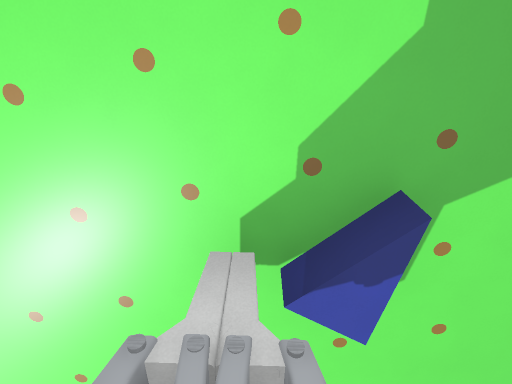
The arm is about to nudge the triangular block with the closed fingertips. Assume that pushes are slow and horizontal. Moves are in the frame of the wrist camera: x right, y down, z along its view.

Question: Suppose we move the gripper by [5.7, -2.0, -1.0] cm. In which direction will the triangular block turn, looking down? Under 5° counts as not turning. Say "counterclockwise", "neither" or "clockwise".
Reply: clockwise

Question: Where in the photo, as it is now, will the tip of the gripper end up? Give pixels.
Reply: [381, 231]

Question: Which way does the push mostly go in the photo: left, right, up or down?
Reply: right

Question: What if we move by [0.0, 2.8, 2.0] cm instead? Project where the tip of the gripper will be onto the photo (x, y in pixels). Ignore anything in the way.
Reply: [236, 321]

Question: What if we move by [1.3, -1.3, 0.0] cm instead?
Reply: [264, 245]
